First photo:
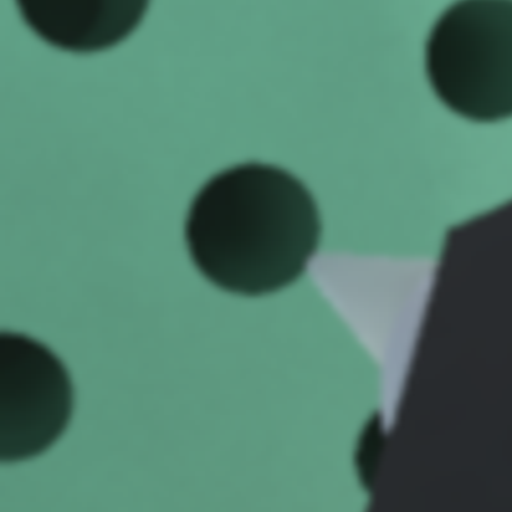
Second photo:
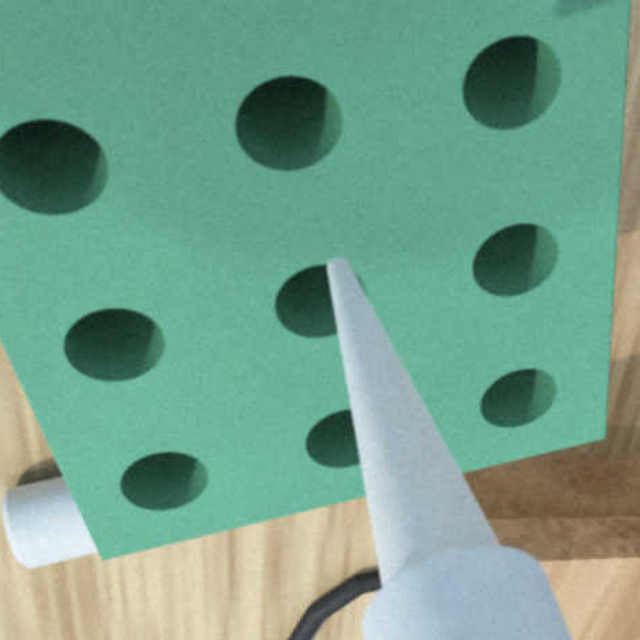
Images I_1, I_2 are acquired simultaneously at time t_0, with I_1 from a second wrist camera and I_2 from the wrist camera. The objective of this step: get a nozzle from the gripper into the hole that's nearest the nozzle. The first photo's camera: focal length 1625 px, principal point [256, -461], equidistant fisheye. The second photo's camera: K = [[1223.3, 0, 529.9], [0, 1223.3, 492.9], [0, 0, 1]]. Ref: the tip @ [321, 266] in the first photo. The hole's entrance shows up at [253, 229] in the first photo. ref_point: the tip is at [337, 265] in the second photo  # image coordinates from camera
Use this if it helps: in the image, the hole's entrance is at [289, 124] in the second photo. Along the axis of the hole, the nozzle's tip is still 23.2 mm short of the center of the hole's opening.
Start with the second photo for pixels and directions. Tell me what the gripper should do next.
It's lined up and straight, so push it straight in.
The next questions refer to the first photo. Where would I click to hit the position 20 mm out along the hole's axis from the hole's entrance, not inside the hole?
[311, 261]
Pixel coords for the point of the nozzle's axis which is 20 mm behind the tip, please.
[408, 312]
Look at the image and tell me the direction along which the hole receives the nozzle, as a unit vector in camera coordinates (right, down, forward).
[-0.19, 0.30, 0.93]
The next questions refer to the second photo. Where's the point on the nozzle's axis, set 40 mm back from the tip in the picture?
[459, 617]
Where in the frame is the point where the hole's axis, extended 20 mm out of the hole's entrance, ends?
[329, 244]
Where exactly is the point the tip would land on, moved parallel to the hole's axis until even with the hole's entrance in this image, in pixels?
[290, 125]
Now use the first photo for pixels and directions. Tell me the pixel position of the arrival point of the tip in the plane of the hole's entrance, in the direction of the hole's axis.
[253, 228]
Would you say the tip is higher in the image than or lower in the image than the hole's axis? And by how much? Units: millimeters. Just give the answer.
higher, 0.1 mm
